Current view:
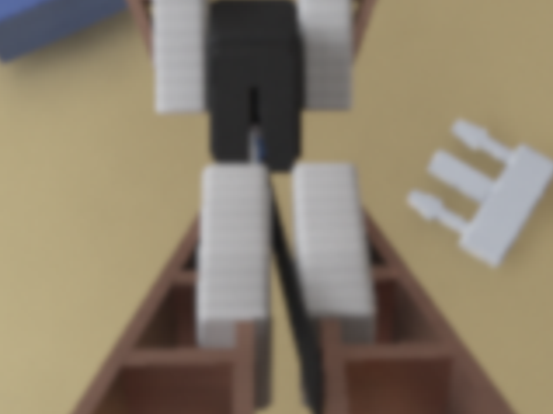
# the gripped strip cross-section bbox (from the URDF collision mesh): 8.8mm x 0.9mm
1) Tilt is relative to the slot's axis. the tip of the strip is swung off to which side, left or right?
left
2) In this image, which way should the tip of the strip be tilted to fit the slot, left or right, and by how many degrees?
Right, 6 degrees
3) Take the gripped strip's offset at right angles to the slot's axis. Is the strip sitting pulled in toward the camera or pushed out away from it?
Pushed out away from the camera, 2 mm.
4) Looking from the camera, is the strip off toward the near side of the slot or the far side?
Far side
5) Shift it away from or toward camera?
Toward
